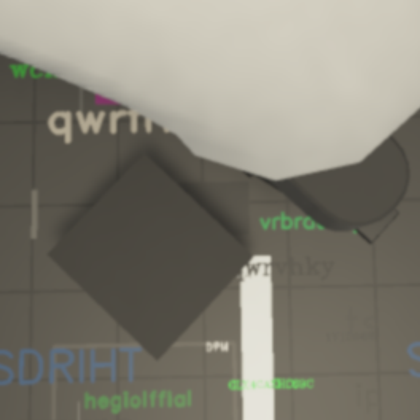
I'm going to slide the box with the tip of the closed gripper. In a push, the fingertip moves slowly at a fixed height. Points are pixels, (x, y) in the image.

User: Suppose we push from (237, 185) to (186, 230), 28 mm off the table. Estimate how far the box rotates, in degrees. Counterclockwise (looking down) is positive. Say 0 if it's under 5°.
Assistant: 0
